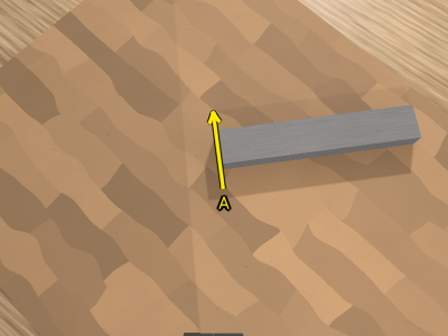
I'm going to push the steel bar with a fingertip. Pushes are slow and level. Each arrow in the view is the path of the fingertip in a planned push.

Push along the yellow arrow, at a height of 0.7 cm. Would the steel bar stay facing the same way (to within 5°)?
No
